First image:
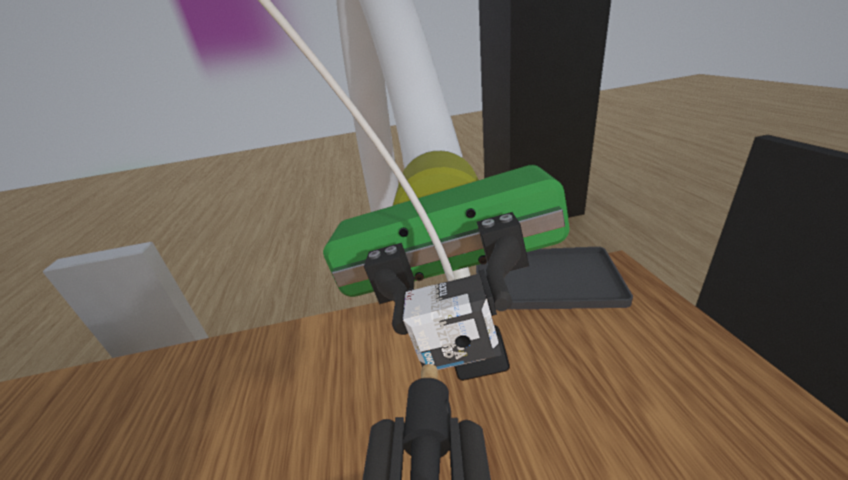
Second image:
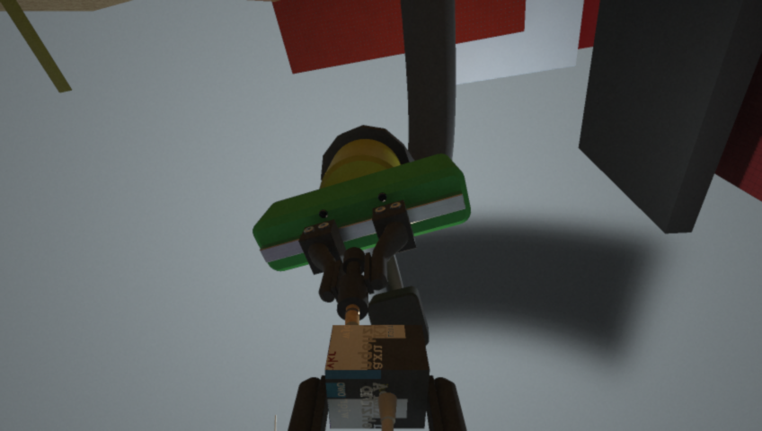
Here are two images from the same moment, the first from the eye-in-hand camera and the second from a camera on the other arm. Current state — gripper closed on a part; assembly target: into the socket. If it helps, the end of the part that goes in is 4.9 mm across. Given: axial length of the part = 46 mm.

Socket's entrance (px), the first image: [462, 341]
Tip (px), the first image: [429, 369]
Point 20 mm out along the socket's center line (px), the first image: [469, 390]
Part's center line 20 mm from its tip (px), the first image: [426, 428]
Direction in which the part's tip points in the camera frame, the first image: [0.06, -0.44, 0.90]
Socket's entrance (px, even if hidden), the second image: [385, 346]
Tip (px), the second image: [352, 326]
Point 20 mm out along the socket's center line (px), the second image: [384, 306]
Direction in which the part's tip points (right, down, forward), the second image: [0.05, 0.42, -0.90]
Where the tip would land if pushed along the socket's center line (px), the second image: [350, 344]
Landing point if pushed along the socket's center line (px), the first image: [429, 351]

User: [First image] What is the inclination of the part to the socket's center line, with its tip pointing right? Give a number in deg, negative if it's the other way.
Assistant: 2

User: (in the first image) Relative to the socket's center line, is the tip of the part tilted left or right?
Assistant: Right

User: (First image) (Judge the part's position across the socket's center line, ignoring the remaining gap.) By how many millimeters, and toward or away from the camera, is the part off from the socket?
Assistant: 3.3 mm away from the camera.

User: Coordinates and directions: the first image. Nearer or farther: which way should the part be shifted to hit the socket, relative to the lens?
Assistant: Nearer
